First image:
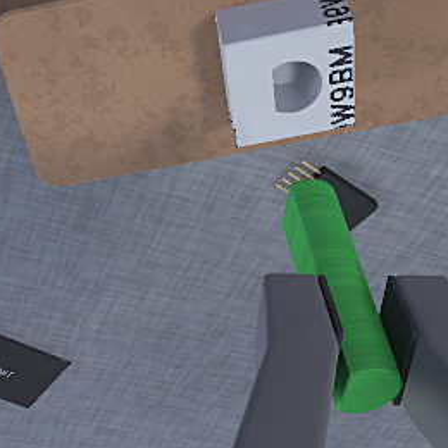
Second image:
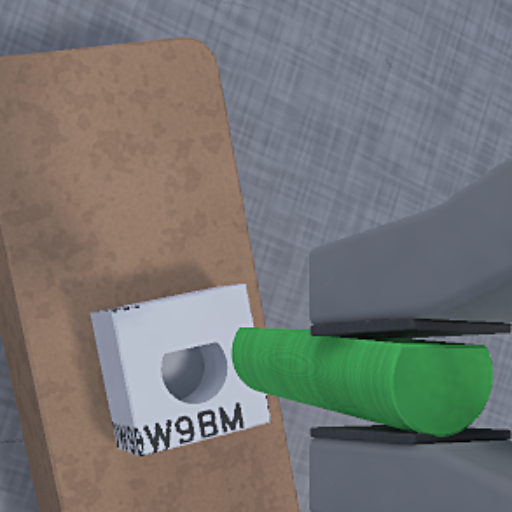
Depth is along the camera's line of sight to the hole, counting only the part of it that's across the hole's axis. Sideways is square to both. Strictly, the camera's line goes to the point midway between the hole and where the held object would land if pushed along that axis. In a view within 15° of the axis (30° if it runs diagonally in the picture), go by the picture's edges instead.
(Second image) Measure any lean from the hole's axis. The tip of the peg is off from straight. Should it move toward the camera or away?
toward
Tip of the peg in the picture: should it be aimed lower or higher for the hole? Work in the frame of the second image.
lower
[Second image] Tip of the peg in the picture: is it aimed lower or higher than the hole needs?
higher
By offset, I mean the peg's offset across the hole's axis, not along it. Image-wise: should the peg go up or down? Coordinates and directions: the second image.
Down
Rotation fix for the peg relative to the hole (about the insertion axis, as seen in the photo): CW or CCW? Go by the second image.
CCW
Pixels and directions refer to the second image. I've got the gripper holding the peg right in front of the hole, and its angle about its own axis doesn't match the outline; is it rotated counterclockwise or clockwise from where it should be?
It's rotated 13° clockwise from where it should be.
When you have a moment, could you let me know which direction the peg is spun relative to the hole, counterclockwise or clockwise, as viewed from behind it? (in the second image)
Clockwise
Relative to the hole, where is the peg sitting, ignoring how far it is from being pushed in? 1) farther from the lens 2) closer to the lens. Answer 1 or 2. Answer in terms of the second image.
2
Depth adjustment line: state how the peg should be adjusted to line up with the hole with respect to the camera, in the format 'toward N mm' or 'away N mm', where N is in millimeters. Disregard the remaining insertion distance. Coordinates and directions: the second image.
away 2.5 mm
